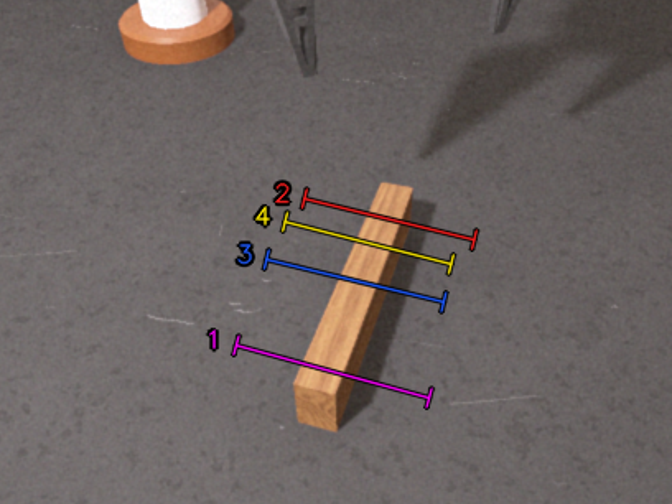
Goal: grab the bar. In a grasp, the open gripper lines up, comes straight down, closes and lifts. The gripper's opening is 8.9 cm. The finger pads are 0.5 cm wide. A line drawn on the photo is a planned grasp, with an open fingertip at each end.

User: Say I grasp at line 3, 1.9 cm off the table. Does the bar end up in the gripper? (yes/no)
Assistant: yes
